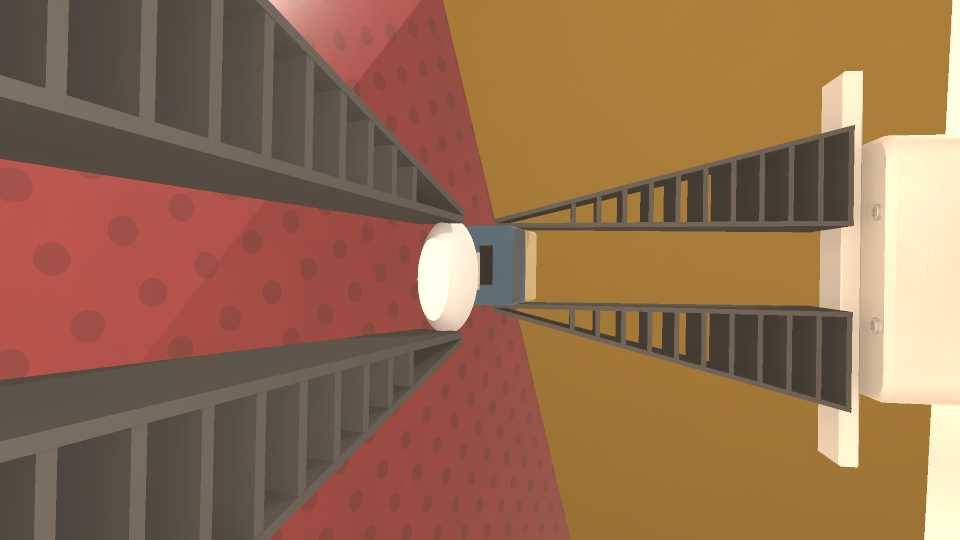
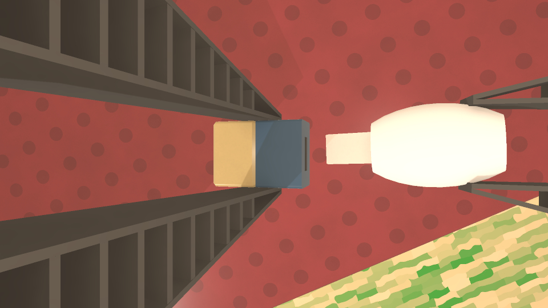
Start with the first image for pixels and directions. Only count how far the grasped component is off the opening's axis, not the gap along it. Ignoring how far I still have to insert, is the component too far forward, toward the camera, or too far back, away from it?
It's too far back.

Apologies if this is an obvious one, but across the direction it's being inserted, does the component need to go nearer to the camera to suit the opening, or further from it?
nearer

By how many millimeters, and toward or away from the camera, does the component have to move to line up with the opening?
0.8 mm toward the camera.

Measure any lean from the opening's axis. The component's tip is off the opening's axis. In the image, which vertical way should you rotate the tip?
Down

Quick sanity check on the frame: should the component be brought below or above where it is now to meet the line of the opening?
Above

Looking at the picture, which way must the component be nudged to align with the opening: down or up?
Up

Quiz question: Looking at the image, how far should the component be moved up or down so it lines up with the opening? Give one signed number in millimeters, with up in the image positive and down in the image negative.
+1.8 mm

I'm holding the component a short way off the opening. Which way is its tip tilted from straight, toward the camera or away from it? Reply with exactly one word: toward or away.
away

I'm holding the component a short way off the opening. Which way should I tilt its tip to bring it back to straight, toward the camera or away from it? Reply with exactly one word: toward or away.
toward

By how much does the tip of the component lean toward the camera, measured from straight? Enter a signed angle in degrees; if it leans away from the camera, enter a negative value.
-10.0°
